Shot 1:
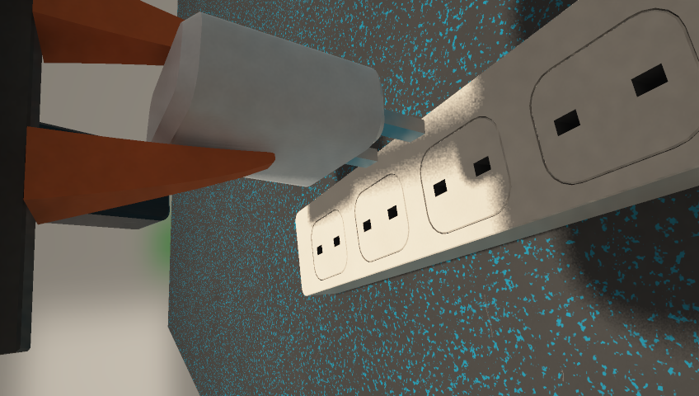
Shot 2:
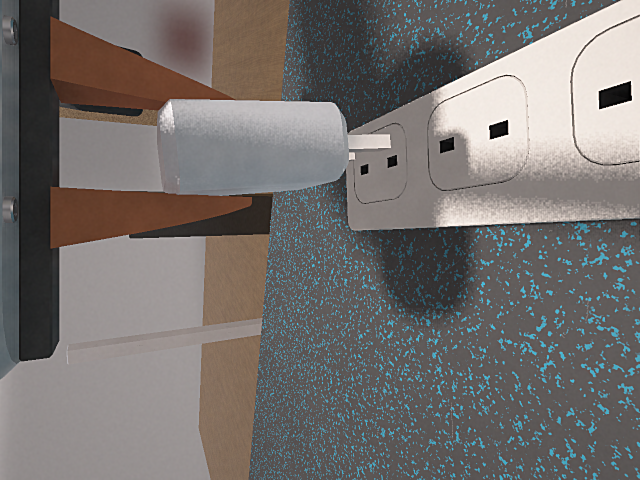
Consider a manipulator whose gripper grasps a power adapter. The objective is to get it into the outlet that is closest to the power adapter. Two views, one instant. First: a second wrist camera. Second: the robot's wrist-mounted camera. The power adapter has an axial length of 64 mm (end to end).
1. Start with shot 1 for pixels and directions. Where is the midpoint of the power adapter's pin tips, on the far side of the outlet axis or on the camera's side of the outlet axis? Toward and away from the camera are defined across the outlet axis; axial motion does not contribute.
camera's side

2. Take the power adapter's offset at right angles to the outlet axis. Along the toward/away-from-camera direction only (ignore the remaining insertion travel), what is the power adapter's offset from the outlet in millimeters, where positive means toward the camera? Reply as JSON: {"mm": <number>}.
{"mm": 9.6}

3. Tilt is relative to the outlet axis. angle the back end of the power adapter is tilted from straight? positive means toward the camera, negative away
+2°

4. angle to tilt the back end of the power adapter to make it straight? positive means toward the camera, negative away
-2°

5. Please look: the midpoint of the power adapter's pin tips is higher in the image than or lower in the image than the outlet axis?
higher

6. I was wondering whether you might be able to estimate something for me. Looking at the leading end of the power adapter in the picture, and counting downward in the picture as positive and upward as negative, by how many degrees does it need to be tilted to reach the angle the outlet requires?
-6°

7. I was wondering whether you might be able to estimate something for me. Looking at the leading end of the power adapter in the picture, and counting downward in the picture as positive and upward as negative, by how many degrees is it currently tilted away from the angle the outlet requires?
+6°
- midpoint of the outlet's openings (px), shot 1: (459, 177)
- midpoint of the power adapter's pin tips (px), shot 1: (394, 146)
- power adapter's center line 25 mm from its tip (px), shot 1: (317, 128)
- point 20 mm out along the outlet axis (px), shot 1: (413, 175)
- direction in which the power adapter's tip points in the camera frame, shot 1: [0.85, 0.13, 0.51]
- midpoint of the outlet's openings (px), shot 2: (470, 138)
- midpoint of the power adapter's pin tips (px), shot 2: (367, 149)
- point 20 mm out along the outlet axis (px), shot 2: (426, 132)
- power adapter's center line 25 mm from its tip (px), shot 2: (296, 152)
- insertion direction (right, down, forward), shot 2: [0.89, -0.02, 0.46]
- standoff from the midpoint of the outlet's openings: 34.6 mm
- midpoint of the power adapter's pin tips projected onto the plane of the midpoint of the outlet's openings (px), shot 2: (444, 156)
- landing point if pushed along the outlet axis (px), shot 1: (482, 154)
